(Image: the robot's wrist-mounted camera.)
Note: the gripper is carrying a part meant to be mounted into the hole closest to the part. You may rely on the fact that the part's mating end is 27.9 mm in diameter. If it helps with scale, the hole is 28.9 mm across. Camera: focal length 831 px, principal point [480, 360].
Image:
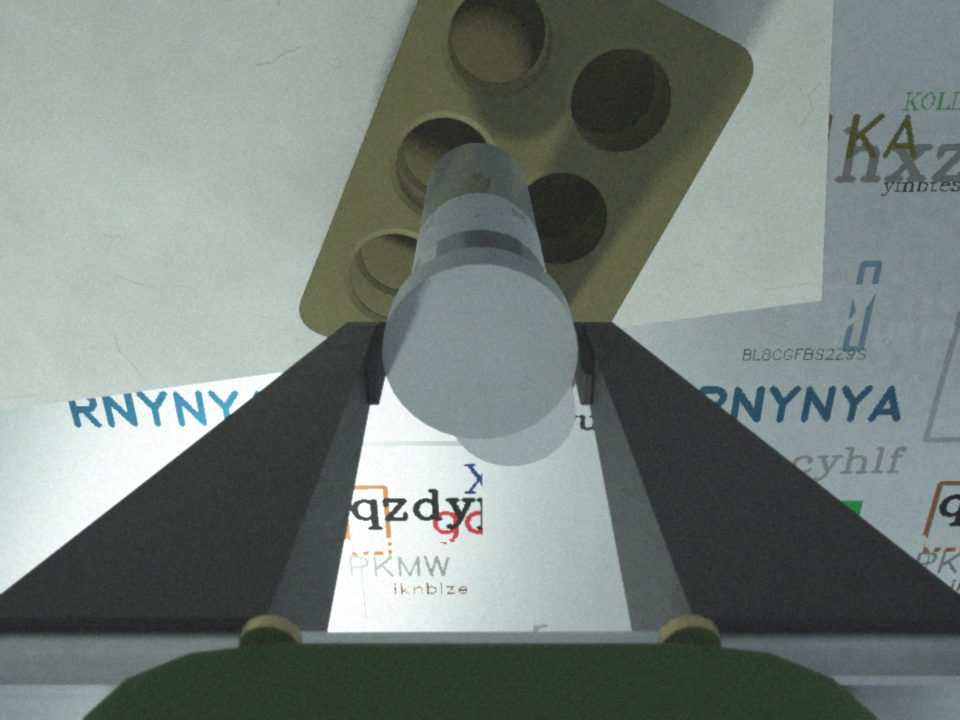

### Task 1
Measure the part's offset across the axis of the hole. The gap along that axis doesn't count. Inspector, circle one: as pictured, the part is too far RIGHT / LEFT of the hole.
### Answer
Right

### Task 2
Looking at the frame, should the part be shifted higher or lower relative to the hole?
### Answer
Higher

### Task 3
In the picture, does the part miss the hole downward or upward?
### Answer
It misses downward in the picture.
